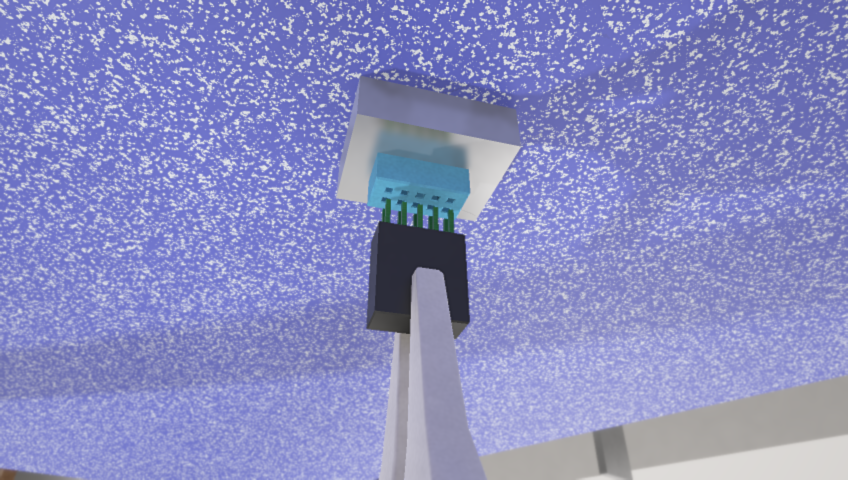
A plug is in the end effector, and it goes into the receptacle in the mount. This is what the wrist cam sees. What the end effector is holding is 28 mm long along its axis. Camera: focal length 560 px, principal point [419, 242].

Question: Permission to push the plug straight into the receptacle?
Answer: Yes. It's lined up and straight, so push it straight in.
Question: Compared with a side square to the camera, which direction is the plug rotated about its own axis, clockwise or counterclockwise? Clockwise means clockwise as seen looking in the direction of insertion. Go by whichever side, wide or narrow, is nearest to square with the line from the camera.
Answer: Clockwise
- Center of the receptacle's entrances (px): [418, 200]
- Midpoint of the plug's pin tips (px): [417, 210]
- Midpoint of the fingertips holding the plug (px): [419, 284]
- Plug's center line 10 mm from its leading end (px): [417, 248]
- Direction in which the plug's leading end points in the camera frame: [0.00, -0.83, 0.55]
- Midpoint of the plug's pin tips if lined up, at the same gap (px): [418, 210]
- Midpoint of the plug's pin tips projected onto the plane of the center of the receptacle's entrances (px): [417, 200]
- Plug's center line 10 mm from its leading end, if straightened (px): [417, 248]
